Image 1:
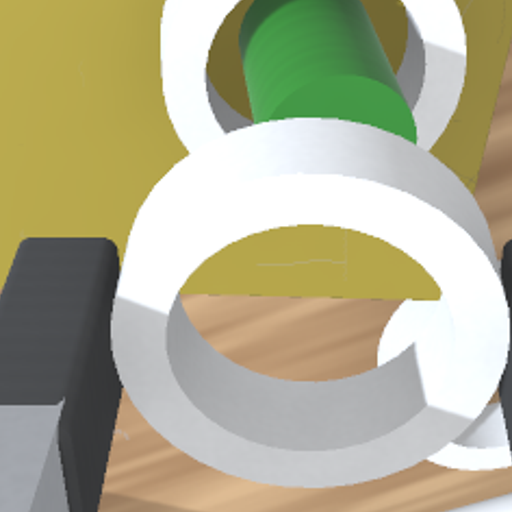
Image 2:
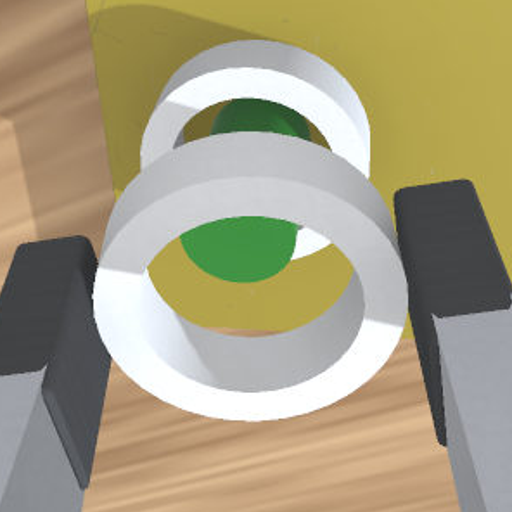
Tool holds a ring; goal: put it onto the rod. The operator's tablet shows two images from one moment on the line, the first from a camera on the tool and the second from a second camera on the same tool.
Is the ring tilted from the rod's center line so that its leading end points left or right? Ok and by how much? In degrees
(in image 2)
7.3° left

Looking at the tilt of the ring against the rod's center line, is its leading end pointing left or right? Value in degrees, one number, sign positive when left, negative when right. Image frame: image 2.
7.3

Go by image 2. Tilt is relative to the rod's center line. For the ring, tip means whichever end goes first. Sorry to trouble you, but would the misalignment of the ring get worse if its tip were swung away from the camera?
Yes

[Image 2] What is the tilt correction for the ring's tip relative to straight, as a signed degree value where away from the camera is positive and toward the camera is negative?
-2.6°

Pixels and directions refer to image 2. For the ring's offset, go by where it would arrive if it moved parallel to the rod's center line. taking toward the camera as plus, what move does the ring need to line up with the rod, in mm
-6 mm

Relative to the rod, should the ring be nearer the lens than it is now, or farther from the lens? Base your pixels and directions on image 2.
Farther
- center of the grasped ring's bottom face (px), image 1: (310, 279)
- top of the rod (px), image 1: (339, 147)
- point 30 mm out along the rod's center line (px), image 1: (413, 379)
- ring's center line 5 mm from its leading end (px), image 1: (310, 318)
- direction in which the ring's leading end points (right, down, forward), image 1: [0.00, -0.55, 0.84]
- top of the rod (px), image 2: (237, 237)
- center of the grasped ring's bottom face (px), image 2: (250, 257)
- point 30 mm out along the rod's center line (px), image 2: (187, 440)
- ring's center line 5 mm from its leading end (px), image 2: (250, 288)
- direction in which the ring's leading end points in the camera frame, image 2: [0.00, -0.55, 0.84]
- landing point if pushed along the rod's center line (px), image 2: (263, 195)
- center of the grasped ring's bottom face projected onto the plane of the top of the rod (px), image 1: (293, 204)
